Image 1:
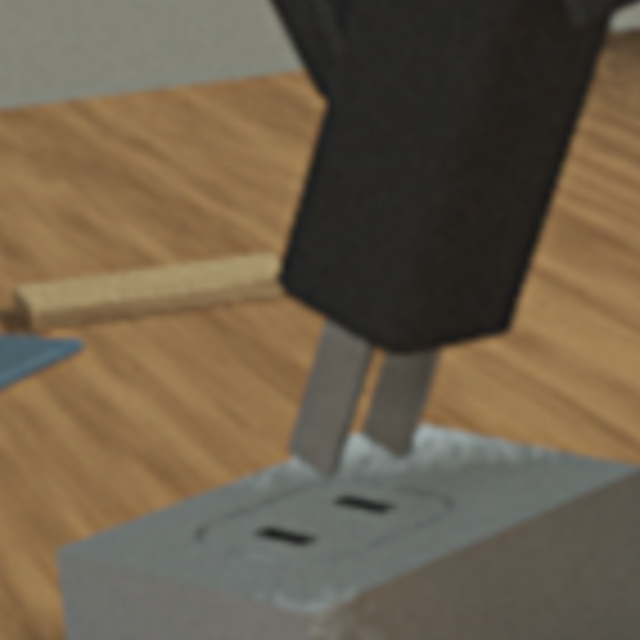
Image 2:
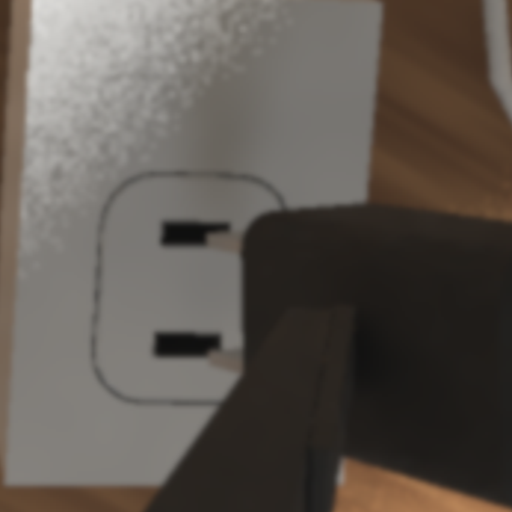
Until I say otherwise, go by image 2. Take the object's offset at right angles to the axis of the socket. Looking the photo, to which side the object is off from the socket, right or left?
Right
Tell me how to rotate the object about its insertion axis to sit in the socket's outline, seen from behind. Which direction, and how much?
Clockwise, 3 degrees
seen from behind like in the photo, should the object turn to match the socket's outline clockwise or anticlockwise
clockwise
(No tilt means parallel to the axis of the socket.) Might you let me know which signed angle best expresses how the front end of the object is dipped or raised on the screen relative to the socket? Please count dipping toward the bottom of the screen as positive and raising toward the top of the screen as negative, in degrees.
+6°
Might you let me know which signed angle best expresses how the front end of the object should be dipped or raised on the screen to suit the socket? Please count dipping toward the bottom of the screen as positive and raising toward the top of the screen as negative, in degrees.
-6°
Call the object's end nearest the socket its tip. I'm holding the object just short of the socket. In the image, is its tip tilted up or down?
Down
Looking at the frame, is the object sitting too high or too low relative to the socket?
Too high
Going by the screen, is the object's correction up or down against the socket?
The correction is down on the screen.
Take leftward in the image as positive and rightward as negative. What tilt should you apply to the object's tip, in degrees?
-20°
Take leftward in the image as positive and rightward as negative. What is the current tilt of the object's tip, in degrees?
20°
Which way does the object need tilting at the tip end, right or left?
Right
